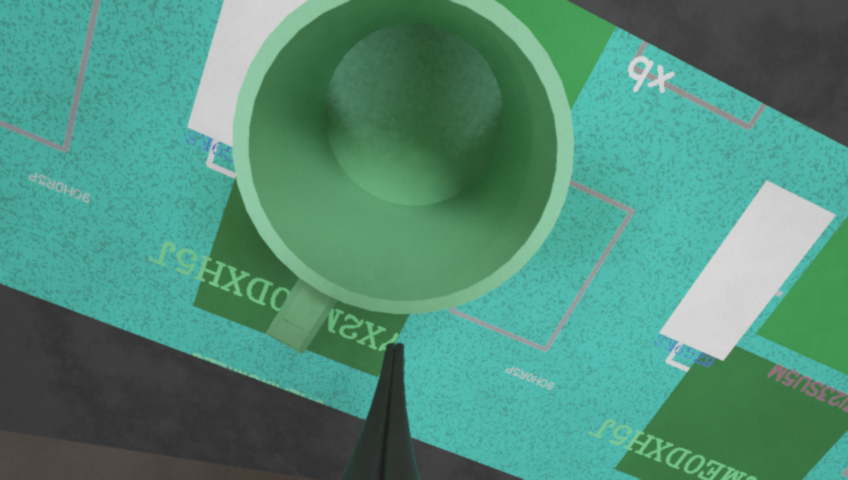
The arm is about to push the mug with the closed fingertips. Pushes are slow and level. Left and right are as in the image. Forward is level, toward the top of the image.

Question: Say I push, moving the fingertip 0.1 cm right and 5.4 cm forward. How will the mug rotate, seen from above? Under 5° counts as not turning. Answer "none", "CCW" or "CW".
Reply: none

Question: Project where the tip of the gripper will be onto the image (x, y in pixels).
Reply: [394, 174]

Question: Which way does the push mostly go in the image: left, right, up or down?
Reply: up

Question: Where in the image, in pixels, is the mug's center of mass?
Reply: [400, 148]

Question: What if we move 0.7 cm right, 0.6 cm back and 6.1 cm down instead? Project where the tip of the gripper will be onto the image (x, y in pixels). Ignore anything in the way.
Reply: [420, 282]
